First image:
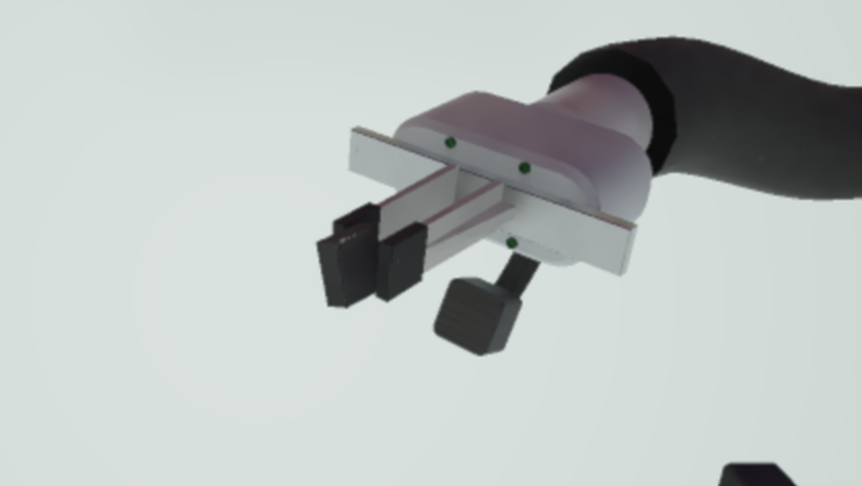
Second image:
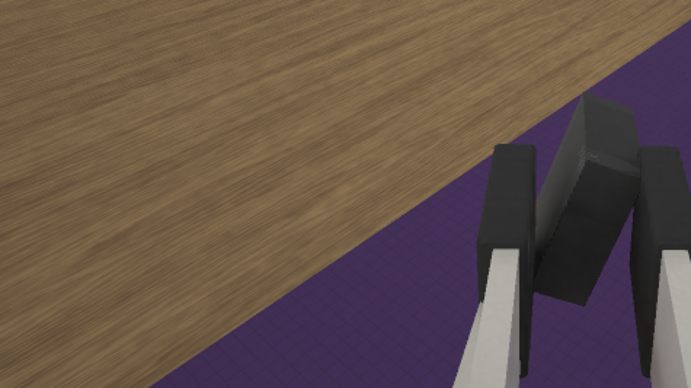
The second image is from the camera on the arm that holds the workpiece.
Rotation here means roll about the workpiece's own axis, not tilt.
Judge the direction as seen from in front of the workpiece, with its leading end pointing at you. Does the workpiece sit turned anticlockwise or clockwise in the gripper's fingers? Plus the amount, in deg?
anticlockwise, 19.6 degrees

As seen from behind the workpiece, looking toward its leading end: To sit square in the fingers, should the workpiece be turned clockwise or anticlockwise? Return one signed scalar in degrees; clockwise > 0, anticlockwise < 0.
-19.6

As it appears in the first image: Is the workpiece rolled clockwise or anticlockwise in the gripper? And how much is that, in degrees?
anticlockwise, 19.6 degrees

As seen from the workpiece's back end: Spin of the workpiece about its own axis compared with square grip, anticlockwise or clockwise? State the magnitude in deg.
clockwise, 19.6 degrees
